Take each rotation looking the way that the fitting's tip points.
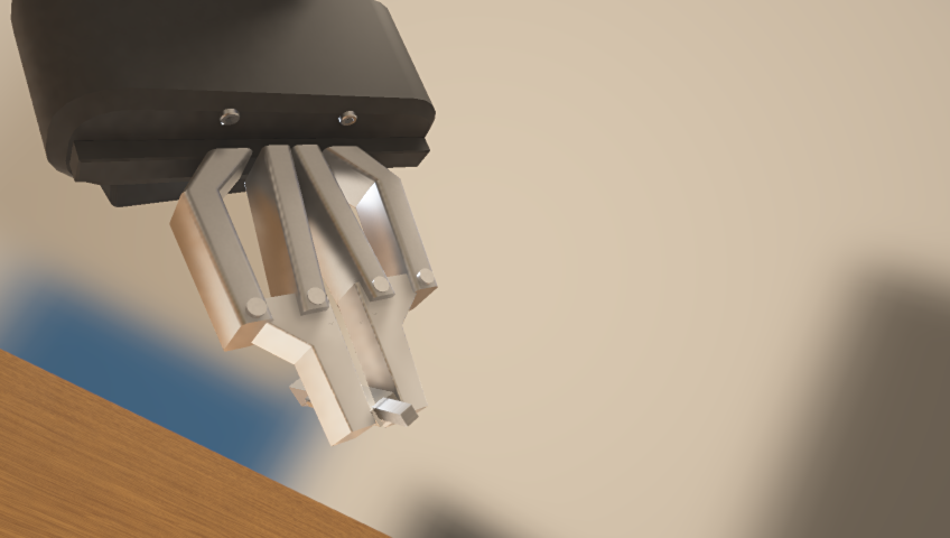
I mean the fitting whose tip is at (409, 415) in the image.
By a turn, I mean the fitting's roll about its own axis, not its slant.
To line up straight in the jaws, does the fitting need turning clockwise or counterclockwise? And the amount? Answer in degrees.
24° counterclockwise
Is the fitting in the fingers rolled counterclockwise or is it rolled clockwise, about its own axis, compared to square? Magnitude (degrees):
24° clockwise
